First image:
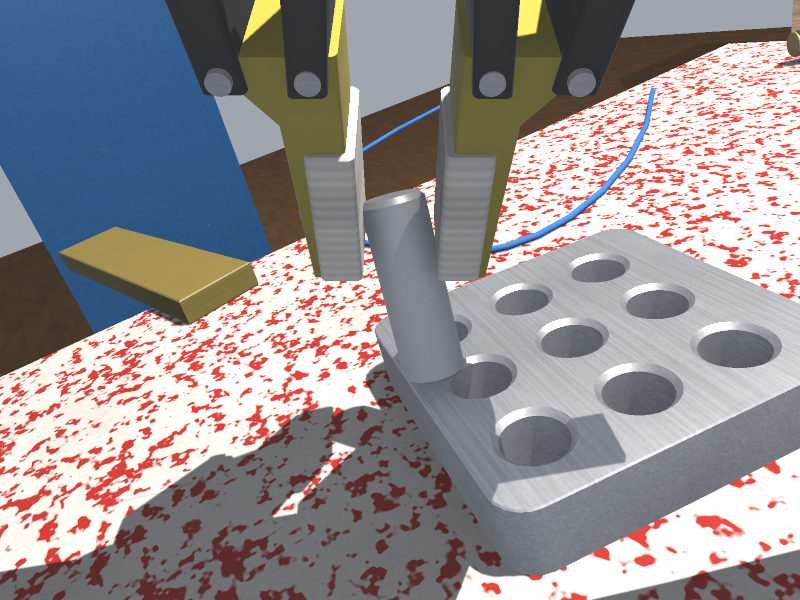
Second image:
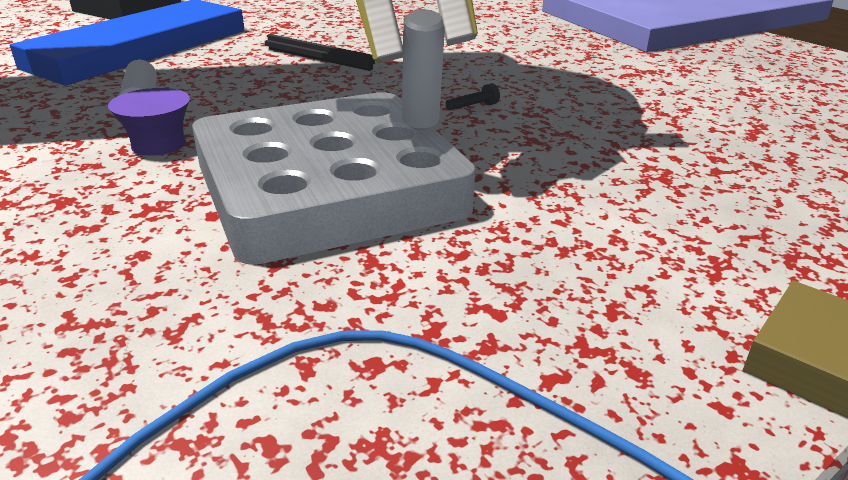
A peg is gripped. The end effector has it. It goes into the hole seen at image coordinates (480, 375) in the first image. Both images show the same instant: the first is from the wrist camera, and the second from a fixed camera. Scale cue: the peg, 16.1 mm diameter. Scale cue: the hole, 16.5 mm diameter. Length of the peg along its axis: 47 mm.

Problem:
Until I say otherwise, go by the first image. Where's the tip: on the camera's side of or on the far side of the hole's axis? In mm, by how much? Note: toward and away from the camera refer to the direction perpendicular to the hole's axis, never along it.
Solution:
camera's side, 0.6 mm
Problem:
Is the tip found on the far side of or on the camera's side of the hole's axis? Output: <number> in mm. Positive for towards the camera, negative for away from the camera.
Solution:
0.6
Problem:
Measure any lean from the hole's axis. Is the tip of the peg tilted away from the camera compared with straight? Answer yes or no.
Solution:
no
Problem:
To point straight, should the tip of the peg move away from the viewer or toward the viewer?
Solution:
away
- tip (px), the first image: x=435, y=373
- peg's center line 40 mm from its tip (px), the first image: x=398, y=225
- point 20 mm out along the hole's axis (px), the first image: x=465, y=311
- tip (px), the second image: x=420, y=120
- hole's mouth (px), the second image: x=394, y=131
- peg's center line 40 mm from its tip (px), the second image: x=423, y=35
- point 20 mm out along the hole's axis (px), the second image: x=394, y=86
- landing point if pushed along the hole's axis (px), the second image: x=420, y=129
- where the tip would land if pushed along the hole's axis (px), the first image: x=438, y=386
